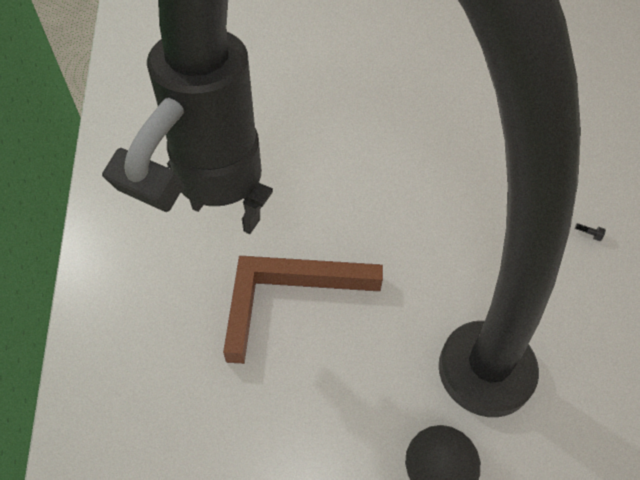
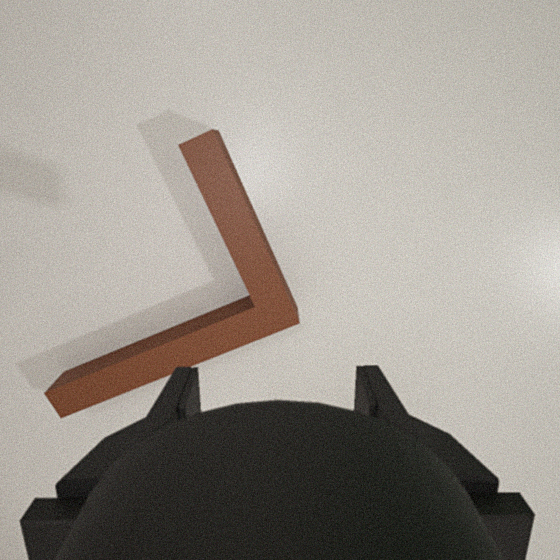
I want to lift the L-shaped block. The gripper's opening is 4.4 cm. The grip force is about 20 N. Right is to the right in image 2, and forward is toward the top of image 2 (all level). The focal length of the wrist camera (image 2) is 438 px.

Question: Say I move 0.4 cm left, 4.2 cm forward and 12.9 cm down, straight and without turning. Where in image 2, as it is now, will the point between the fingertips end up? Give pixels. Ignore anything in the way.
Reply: (268, 194)

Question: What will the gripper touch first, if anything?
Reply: The L-shaped block

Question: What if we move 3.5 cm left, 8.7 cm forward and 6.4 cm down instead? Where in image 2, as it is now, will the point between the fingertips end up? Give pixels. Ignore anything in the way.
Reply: (181, 90)

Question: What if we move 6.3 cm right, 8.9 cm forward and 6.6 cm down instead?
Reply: (447, 84)

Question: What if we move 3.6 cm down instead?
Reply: (277, 339)
